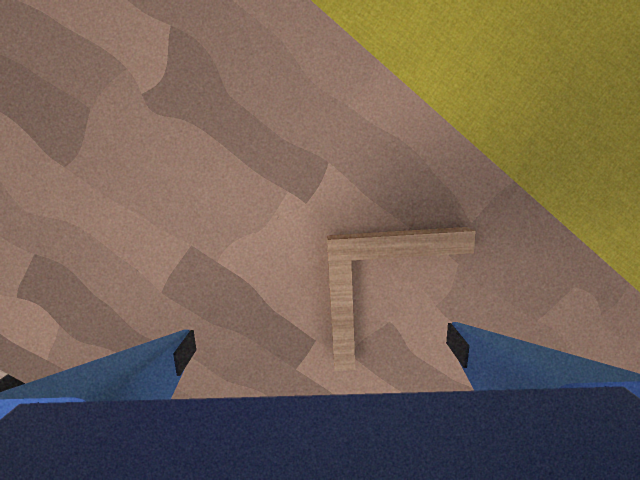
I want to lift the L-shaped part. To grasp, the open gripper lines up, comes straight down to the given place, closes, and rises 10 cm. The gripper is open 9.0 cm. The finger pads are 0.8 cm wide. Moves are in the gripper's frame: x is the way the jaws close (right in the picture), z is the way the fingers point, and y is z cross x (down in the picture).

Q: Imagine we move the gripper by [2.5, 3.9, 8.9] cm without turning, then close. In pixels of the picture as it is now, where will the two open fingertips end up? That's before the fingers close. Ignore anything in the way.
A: [290, 315] and [425, 311]

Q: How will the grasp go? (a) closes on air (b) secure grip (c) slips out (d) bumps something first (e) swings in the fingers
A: a
